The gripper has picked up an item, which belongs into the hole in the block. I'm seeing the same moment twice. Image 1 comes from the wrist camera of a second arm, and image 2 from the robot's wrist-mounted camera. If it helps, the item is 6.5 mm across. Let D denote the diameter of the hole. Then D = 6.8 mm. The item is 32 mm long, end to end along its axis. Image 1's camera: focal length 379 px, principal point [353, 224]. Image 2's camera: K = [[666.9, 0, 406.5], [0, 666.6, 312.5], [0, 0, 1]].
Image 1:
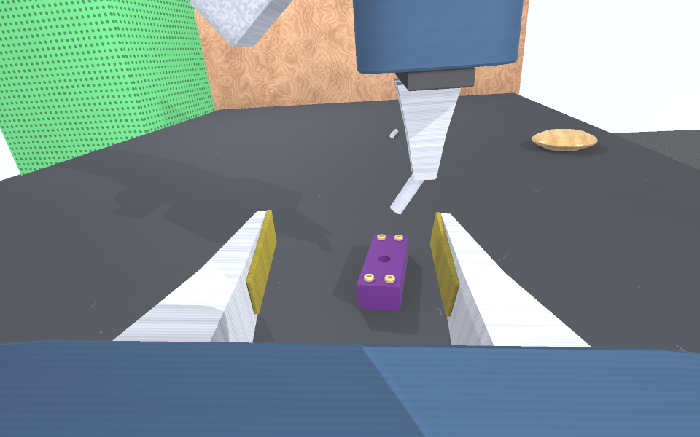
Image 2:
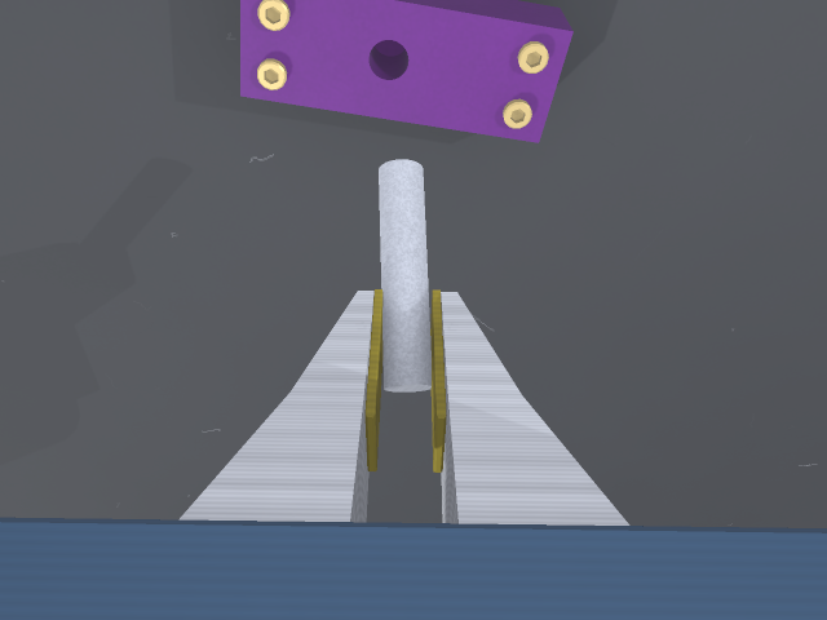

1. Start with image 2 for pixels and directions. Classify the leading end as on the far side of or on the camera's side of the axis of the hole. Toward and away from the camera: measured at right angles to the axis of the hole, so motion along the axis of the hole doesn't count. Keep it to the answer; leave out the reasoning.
far side

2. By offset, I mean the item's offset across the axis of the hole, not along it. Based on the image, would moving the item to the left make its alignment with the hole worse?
No

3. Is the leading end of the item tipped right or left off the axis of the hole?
left

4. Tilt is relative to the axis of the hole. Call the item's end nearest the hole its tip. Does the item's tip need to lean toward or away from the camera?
It needs to lean away from the camera.

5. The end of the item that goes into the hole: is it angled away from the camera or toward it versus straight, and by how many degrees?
Toward the camera, 34.4°

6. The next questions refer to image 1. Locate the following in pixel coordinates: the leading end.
[395, 210]

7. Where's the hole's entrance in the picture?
[383, 259]

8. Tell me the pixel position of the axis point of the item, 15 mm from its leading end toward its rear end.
[412, 185]

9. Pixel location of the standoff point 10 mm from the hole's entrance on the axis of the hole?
[383, 242]

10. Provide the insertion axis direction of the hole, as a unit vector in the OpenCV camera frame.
[0.07, 0.91, 0.41]

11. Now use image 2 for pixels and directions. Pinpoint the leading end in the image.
[400, 170]

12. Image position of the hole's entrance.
[388, 60]

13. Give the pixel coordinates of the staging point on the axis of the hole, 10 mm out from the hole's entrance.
[386, 82]

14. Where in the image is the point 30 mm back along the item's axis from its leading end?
[407, 373]

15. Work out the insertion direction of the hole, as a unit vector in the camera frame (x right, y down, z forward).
[0.01, -0.64, 0.77]

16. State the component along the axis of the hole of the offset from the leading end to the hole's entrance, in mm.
26.2 mm

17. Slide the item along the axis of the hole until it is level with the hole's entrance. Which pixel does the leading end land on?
[403, 99]

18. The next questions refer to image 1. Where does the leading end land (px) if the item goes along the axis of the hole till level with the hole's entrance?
[396, 256]
